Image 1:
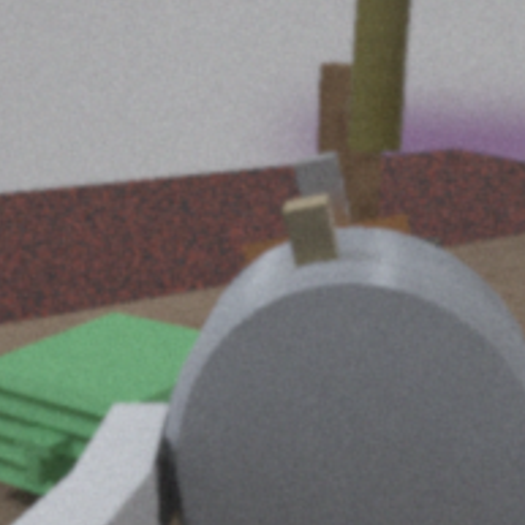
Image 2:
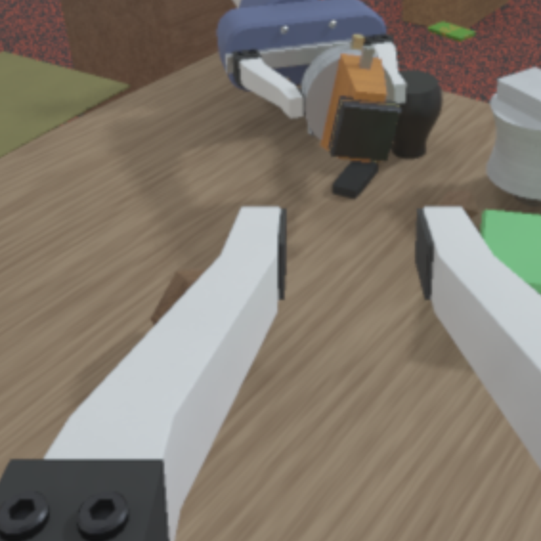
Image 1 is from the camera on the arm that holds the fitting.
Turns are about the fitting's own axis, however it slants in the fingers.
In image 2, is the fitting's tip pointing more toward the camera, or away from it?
Toward

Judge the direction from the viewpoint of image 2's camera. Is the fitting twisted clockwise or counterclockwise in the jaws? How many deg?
12 degrees clockwise

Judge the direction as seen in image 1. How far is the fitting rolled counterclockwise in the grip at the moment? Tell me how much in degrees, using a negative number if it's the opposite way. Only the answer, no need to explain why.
12

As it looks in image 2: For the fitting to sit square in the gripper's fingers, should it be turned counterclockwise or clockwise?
Counterclockwise
